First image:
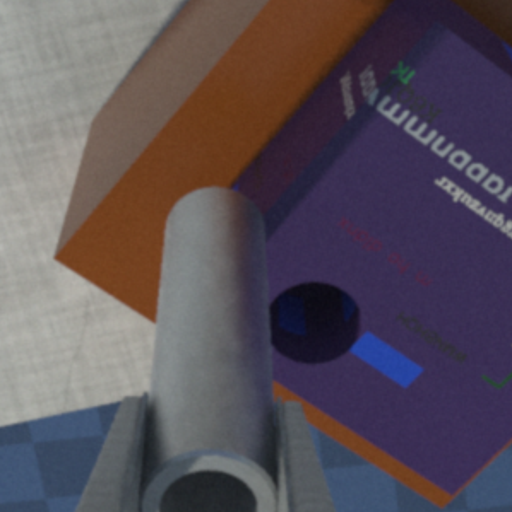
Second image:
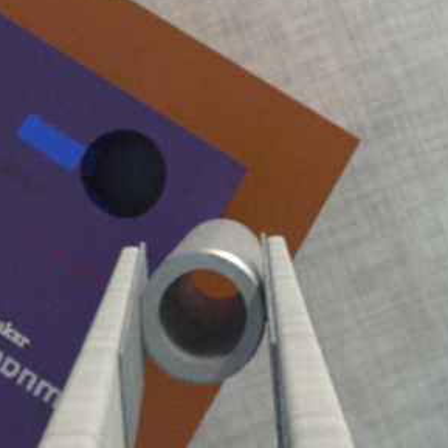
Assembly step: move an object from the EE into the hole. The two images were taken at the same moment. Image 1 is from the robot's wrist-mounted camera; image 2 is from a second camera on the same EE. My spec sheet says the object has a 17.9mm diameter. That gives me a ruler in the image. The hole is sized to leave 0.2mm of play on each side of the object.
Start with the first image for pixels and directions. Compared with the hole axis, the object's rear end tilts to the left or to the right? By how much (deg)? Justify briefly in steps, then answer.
Tip at (215, 231)
50 mm back along its center line: (211, 409)
If it were straight, that would be at (206, 413)
The difference has a component of 4.7 px to the right
At about 7.06 px/mm, that's 4.7 / 7.06 = 0.7 mm
Its rear end leans asin(0.7 / 50) = 1° that way, so its tip points to the left
Answer: Right, 1°

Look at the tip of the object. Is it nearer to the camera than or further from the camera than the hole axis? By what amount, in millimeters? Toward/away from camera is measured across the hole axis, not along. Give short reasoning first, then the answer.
Tip at (215, 231), hole at (313, 323)
Gap along the axis ≈ 0.3 mm
Pushed straight in, it lands at (215, 230)
Its miss has a component of 95.7 px nearer to the camera
Scale that way ≈ 4.66 px/mm
Offset = 95.7 / 4.66 = 20.5 mm
Answer: Nearer, 20.5 mm

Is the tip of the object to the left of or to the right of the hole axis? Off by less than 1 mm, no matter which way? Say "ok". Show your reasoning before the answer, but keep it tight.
Tip at (215, 231), hole at (313, 323)
Gap along the axis ≈ 0.3 mm
Pushed straight in, it lands at (215, 230)
Its miss has a component of 95.5 px to the left
Scale that way ≈ 5.43 px/mm
Offset = 95.5 / 5.43 = 17.6 mm
Answer: Left

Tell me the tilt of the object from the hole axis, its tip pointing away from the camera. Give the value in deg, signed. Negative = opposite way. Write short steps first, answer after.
If it were straight, the object would be seen about 31° from end-on
It's seen about 30° from end-on
Its rear end leans 31 - 30 = 1° nearer to the camera, so its tip points further from the camera
Answer: 1
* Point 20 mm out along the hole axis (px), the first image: (319, 392)
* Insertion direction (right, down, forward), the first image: [0.00, -0.35, 0.94]
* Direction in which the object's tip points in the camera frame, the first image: [-0.02, -0.33, 0.94]
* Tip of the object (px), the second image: (220, 265)
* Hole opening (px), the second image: (122, 174)
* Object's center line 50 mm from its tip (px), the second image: (208, 297)
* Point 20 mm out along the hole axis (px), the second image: (110, 175)
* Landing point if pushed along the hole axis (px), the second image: (220, 265)
